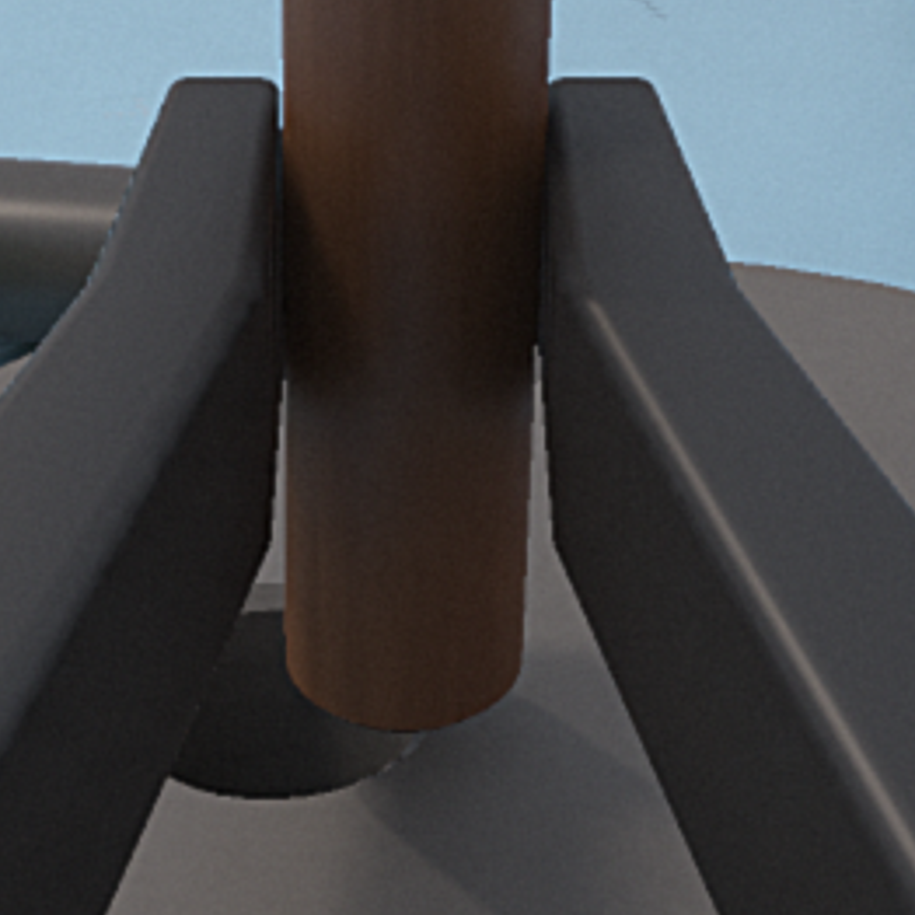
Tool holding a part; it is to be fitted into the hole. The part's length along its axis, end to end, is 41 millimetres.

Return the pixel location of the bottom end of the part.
(403, 674)

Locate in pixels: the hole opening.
(273, 685)

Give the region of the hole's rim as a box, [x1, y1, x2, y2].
[123, 594, 423, 785]

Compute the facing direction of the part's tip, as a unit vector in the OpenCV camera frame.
[-0.02, 0.87, 0.49]

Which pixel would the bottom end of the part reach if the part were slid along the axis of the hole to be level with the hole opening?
(403, 715)

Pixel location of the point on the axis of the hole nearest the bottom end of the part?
(272, 644)

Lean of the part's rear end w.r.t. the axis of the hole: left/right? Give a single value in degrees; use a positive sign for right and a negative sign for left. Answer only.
1

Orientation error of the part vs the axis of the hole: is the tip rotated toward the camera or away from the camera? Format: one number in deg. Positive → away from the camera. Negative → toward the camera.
-1

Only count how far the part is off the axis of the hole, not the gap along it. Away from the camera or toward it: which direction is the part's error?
Toward the camera.

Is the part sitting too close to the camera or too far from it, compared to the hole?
Too close
